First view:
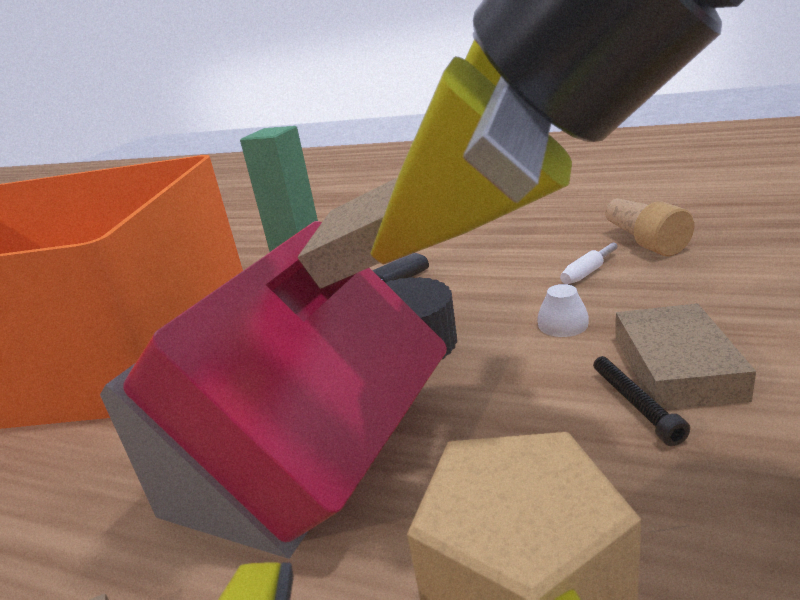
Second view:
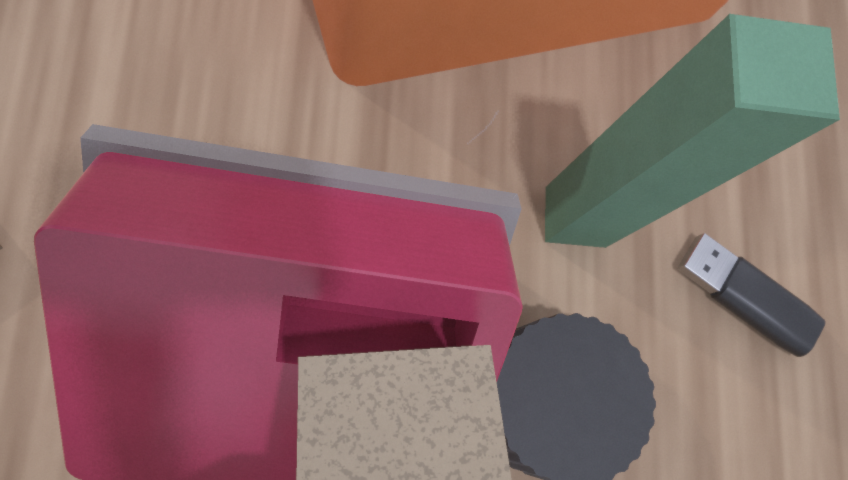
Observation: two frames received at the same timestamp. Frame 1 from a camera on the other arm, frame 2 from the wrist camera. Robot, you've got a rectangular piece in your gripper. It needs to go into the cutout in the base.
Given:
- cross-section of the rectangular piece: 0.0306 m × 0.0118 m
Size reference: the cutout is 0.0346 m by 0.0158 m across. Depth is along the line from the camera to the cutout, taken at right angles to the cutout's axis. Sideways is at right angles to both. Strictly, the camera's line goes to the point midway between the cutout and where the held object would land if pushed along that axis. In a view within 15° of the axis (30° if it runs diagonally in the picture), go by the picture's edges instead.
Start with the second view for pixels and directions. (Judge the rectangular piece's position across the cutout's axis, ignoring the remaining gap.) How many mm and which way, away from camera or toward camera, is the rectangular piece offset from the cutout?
3.5 mm toward the camera.
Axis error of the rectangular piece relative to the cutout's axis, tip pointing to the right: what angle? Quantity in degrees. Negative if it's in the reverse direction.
-5
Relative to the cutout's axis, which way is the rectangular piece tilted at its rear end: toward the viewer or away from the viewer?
away
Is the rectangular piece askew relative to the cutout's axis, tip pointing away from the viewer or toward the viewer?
toward
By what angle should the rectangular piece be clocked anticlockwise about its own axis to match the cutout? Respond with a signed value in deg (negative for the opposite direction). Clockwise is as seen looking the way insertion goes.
-11
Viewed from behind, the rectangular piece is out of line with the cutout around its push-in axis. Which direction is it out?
Counterclockwise
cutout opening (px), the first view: x=314, y=277
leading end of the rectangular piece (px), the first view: x=325, y=247
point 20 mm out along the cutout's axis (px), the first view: x=346, y=240
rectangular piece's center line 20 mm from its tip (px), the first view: x=377, y=223
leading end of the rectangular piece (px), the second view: x=395, y=366
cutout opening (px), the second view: x=375, y=342
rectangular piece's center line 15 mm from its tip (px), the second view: x=401, y=456
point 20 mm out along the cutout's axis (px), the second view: x=370, y=429
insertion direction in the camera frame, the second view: [-0.01, -0.56, 0.83]
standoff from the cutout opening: 9.6 mm
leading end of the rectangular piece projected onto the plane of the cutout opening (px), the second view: x=396, y=328
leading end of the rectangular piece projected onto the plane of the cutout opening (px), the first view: x=311, y=265
